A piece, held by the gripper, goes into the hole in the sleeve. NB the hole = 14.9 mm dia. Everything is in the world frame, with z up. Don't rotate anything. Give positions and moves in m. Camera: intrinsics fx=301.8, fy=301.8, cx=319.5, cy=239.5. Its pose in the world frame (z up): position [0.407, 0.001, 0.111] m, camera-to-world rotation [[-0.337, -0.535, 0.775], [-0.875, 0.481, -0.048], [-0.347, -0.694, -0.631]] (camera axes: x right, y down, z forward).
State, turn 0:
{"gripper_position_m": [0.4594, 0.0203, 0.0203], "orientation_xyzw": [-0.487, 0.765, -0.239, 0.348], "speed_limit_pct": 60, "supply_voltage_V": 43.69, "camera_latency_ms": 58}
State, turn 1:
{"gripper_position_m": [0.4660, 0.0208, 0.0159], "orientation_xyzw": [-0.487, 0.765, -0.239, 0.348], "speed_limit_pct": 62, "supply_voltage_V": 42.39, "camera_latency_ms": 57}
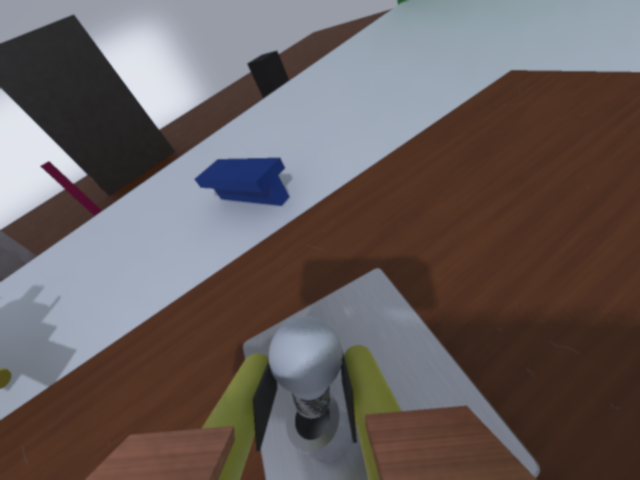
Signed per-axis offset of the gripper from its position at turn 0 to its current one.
[0.0066, 0.0005, -0.0044]
